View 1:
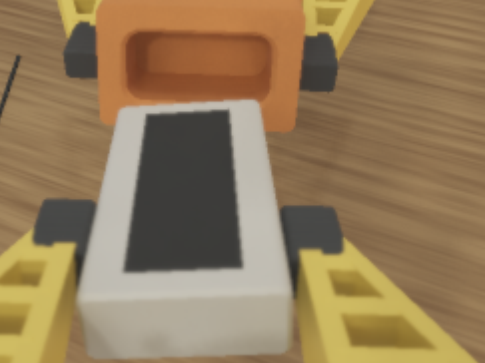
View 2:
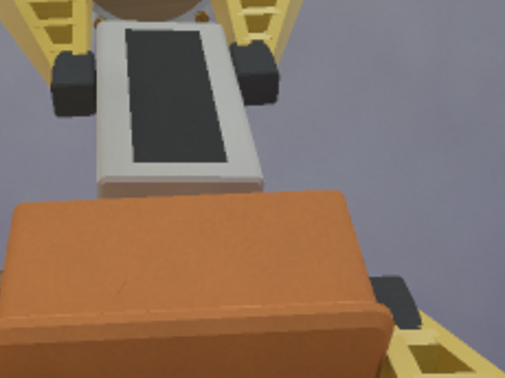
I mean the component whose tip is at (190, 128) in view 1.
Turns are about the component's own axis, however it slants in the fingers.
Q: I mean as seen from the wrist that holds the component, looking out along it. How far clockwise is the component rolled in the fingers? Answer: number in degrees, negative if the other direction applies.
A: -5
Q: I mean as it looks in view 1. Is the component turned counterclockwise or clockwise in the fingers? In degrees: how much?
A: counterclockwise, 5°
